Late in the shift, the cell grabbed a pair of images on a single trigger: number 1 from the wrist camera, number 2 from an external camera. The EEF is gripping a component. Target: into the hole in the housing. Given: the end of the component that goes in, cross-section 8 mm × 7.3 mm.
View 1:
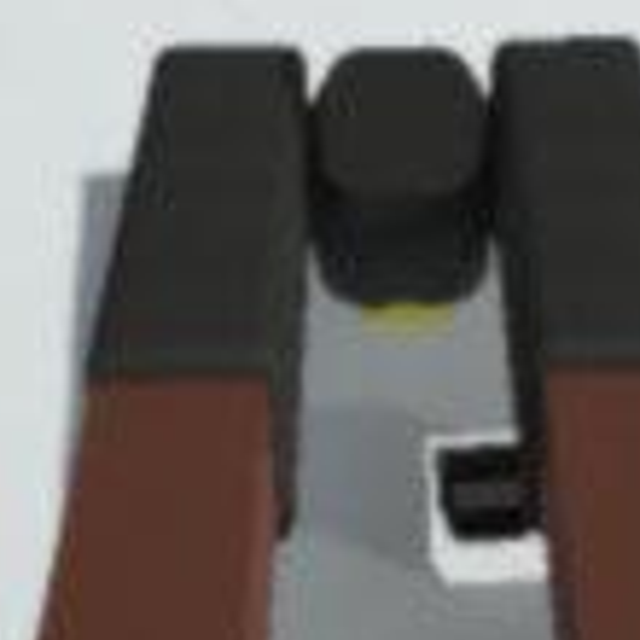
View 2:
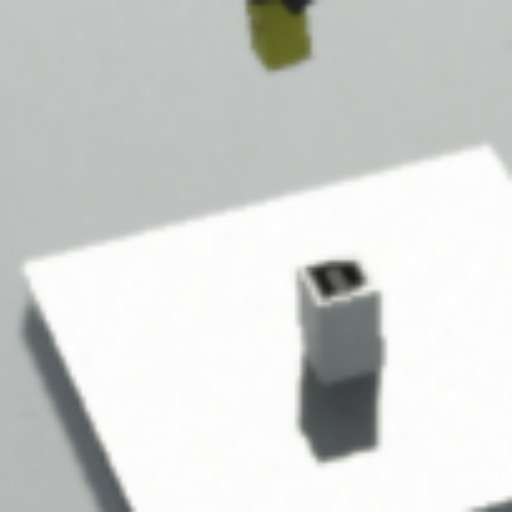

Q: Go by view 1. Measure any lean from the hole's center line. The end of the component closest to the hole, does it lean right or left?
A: It leans left.
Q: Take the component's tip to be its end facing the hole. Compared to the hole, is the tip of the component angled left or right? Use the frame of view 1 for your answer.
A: Left.
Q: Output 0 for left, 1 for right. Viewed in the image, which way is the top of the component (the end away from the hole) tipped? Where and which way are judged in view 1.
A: 1
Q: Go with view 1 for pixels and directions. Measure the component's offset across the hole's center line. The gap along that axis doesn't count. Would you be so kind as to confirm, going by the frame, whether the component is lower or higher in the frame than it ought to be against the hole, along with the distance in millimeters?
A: Higher, 6.5 mm
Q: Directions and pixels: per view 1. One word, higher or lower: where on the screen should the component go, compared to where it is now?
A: lower
